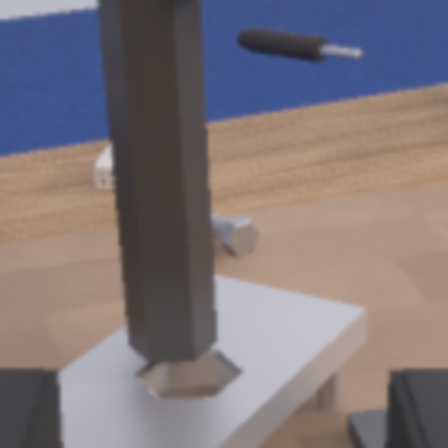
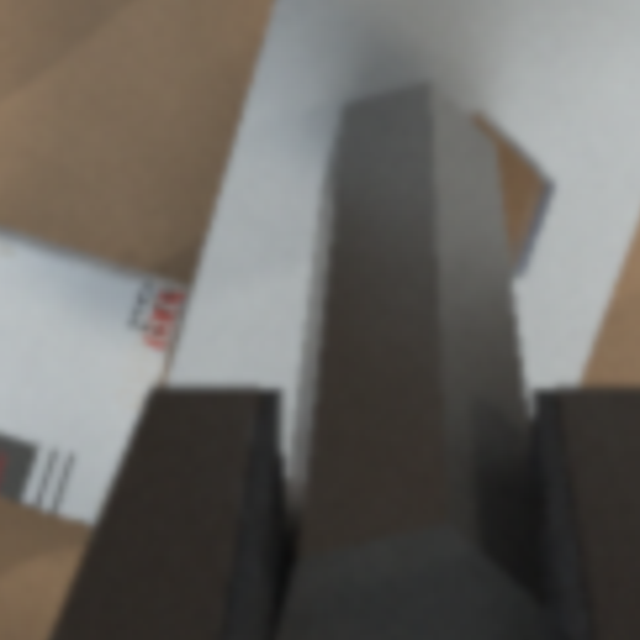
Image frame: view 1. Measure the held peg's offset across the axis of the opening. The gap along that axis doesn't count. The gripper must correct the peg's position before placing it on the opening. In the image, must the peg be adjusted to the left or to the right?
To the right

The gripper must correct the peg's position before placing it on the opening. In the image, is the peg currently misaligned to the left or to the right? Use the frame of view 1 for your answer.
To the left

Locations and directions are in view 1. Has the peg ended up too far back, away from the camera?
Yes

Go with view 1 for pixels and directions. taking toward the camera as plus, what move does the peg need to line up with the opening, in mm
+6.3 mm

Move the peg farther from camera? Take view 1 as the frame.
No
